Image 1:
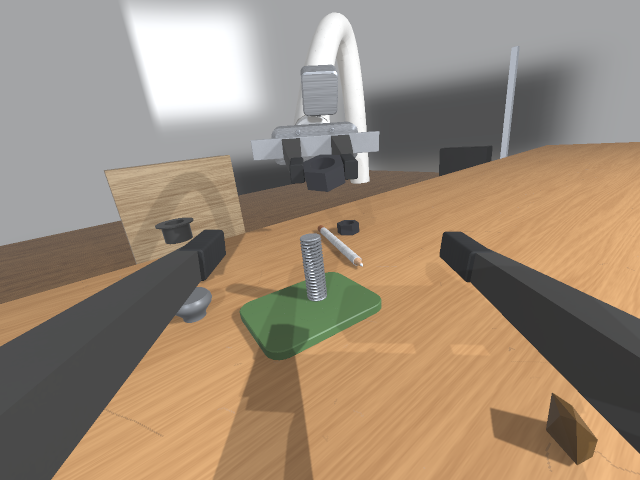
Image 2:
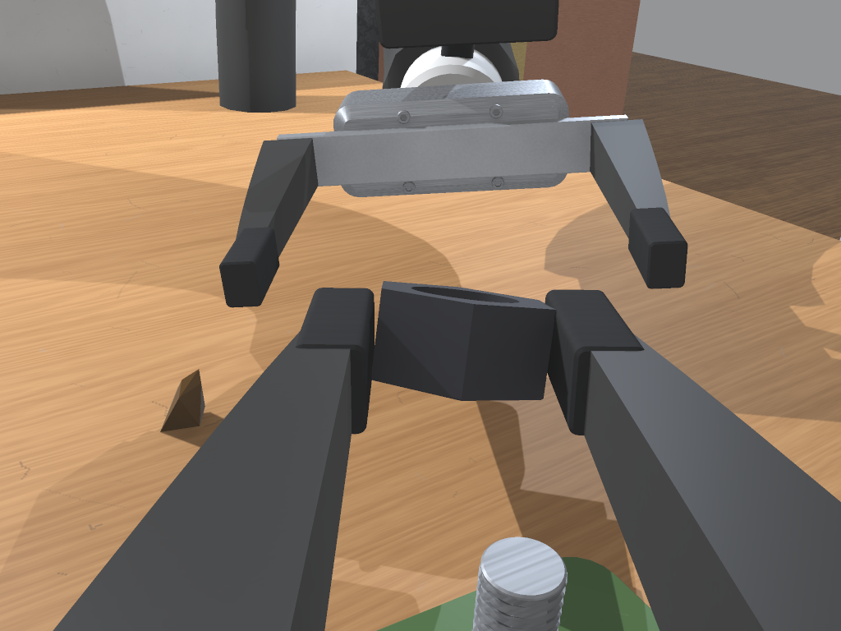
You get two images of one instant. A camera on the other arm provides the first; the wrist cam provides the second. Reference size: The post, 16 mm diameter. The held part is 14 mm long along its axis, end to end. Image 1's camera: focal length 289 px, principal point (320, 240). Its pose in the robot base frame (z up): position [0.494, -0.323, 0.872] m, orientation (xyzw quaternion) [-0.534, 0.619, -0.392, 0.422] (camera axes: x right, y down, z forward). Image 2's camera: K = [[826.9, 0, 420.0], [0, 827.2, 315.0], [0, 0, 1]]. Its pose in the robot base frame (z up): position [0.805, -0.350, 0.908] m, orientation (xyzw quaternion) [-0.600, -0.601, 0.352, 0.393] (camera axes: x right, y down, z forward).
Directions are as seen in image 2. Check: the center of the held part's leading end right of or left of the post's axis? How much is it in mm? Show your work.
Lower end at (453, 380), post at (523, 564)
Gap along the axis ≈ 38.3 mm
Pushed straight on, it lands at (439, 567)
Its miss has a component of 83.9 px left
Scale that way ≈ 5.67 px/mm
Offset = 83.9 / 5.67 = 14.8 mm
Answer: 14.8 mm left
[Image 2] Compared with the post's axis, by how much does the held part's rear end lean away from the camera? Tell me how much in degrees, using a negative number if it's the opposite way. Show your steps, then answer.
If it were straight, the held part would be seen about 59° from end-on
It's seen about 80° from end-on
Its rear end leans 80 - 59 = 21° away from the camera, so its lower end points toward the camera
Answer: 21
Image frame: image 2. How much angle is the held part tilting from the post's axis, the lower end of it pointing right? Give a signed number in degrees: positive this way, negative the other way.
-2
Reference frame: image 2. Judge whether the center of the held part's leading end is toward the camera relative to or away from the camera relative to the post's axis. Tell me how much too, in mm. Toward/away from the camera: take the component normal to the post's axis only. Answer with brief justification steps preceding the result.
Image 2: lower end at (453, 380), post at (523, 564)
Image 1: lower end at (325, 181), post at (310, 236)
Let g be the gap along the axis, d the offset away from image 2's camera, and s the offset to the right in image 2
s ≈ -14.8 mm
In image 2 it looks 25.3 mm out along the axis: 0.74 g + 0.67 d + 0.04 s = 25.3
In image 1 it looks 36.6 mm out along the axis: 0.95 g - 0.32 d + 0.05 s = 36.6
Solving: g = 38.1 mm, d = -3.5 mm
Answer: 3.5 mm toward
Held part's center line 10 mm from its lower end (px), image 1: (323, 168)
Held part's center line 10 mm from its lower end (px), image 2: (462, 317)
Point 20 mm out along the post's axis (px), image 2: (536, 473)
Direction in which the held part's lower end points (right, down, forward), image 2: [-0.12, 0.99, 0.11]
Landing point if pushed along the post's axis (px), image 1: (330, 233)
